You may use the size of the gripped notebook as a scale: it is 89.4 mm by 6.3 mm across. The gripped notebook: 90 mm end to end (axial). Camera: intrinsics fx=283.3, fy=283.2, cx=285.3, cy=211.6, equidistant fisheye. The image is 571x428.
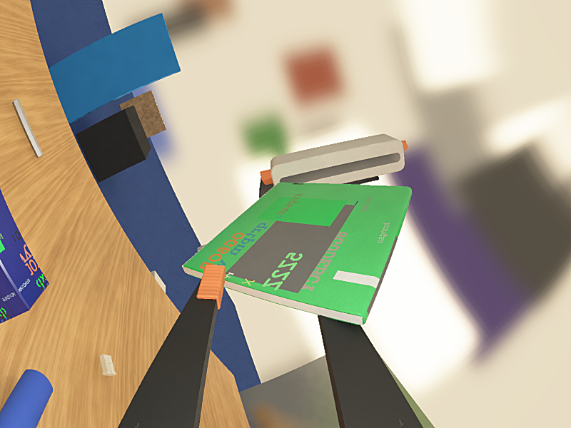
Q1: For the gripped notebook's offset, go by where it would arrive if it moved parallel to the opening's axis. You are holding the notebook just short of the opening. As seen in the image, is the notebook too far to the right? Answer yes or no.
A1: No

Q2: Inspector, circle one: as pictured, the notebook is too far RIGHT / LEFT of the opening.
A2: Left
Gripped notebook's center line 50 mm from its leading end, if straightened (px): (364, 225)
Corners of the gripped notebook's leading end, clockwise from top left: (279, 182), (409, 187), (409, 195), (281, 189)

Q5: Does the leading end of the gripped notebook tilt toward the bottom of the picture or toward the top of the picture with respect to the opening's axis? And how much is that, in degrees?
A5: Up, 10°

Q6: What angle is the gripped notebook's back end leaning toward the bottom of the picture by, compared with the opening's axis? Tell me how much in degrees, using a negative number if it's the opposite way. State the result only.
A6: +10
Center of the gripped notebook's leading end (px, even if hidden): (338, 188)

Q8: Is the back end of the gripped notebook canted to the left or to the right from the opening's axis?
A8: Left
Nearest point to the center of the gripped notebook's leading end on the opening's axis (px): (353, 181)
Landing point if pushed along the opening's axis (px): (329, 174)

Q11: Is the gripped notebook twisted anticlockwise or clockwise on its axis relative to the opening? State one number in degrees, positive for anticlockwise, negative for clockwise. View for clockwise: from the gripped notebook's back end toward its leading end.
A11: -1
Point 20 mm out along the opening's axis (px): (350, 177)

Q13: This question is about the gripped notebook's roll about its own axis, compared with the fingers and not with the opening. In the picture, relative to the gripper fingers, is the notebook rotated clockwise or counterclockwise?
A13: It's rotated counterclockwise.

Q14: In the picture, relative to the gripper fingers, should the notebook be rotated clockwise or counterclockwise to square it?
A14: It should be rotated clockwise.
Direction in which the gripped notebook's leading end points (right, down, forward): [0.50, -0.51, 0.70]
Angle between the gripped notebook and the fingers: 35°
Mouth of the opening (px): (342, 169)
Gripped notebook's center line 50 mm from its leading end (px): (301, 234)

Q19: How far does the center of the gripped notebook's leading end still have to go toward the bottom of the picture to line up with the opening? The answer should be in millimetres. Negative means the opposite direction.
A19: -4

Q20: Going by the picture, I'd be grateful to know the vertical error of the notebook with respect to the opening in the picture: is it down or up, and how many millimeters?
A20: Down, 4 mm
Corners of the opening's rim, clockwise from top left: (280, 178), (398, 152), (399, 161), (282, 187)
